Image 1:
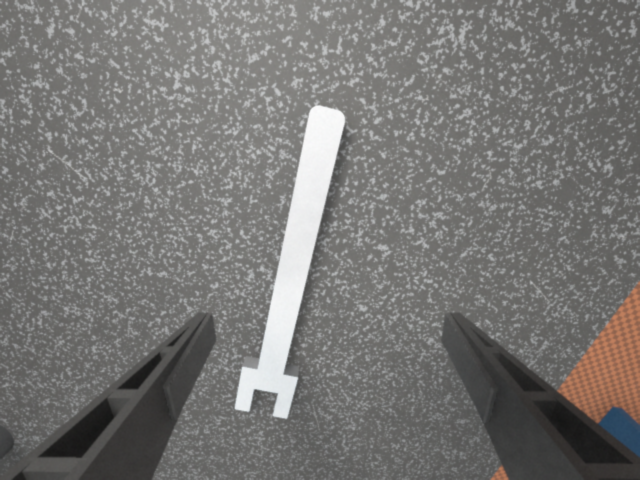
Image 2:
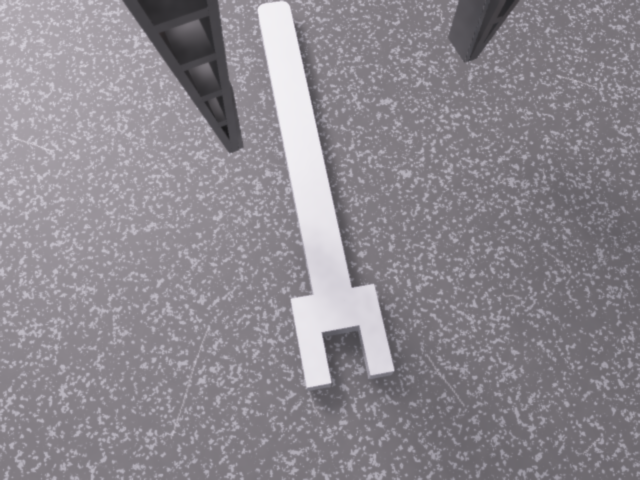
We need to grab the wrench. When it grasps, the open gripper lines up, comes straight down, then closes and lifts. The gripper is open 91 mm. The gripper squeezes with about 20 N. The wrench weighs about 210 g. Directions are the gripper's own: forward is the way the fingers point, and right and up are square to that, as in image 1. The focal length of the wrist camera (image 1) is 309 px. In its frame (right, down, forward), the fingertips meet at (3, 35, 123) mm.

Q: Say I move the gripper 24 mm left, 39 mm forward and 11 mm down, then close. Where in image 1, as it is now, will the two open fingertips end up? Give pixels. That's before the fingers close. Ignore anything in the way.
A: (198, 297) and (369, 297)

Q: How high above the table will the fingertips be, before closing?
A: 5 mm

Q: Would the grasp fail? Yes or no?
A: No

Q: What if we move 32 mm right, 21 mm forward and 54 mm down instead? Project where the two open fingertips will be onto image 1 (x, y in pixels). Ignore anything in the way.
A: (302, 387) and (476, 388)

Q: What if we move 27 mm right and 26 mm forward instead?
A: (288, 292) and (480, 291)
